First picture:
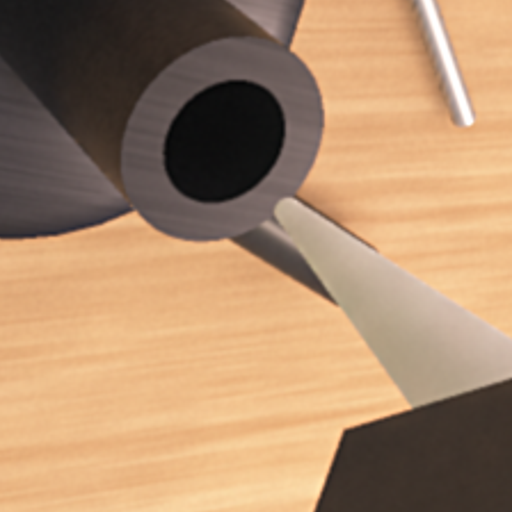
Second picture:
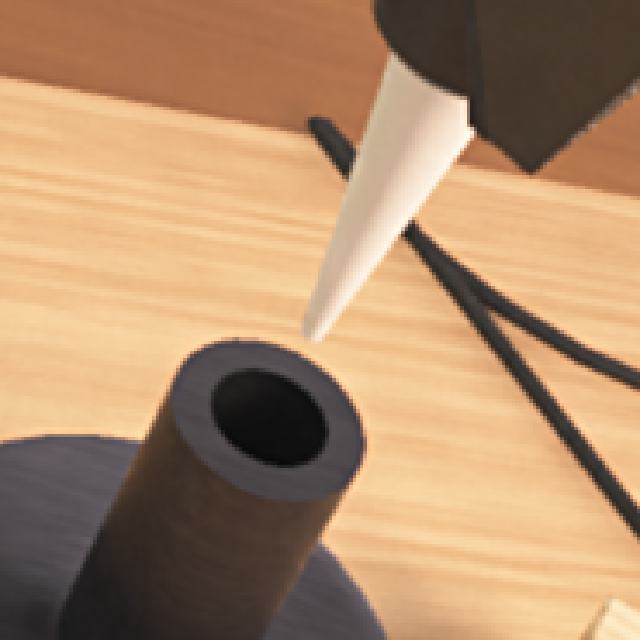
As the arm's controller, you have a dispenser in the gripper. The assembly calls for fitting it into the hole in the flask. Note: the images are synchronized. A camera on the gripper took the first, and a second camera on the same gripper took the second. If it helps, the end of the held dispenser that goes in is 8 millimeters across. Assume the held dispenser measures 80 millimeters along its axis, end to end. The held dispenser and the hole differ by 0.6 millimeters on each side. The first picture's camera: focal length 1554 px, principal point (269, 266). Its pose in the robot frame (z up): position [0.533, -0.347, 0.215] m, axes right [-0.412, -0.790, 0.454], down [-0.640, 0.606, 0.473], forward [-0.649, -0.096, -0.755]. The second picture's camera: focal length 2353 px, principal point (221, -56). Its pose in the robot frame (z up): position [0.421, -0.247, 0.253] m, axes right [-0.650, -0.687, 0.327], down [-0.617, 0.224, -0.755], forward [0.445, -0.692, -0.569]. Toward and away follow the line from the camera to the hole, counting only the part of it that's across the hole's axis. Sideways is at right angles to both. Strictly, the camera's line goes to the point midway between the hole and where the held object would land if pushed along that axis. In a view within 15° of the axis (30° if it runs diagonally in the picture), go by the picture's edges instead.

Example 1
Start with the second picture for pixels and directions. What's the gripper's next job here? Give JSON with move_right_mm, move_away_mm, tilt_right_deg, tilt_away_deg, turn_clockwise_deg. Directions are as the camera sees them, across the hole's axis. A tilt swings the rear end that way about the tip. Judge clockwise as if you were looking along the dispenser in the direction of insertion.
{"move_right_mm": 0.2, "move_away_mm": 0.4, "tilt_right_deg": 0, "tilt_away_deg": 0, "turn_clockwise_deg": 0}
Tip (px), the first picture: (285, 209)
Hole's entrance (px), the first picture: (225, 142)
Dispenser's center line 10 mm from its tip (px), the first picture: (366, 285)
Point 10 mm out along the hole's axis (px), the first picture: (295, 209)
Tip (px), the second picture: (310, 333)
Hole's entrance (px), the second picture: (269, 417)
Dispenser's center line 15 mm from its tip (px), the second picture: (388, 183)
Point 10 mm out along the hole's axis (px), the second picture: (317, 326)
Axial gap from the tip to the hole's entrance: 9 mm
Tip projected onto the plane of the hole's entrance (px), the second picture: (265, 419)
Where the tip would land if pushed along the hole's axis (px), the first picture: (220, 146)
